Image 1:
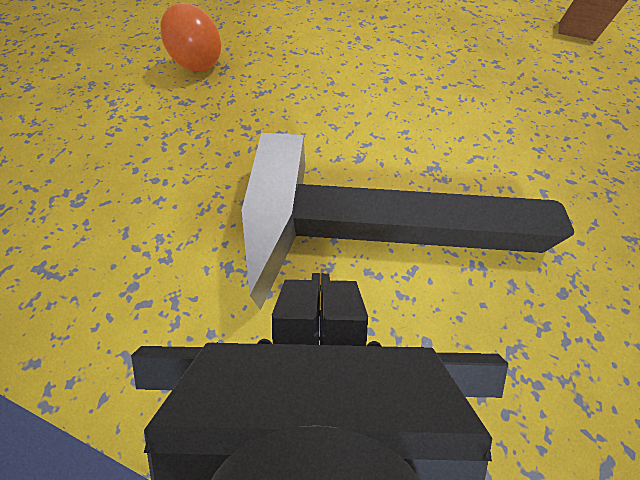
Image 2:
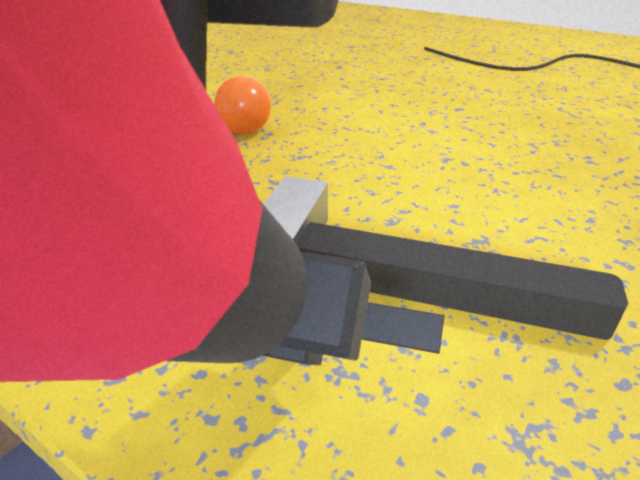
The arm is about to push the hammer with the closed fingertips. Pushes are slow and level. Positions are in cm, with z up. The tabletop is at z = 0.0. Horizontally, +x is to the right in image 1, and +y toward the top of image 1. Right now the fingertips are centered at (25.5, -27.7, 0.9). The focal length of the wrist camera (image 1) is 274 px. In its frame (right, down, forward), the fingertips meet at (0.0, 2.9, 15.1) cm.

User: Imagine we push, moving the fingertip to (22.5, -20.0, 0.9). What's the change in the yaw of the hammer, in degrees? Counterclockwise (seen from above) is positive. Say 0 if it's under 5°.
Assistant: 0

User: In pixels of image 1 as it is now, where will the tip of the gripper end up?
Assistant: (276, 183)

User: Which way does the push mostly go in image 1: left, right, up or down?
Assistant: up
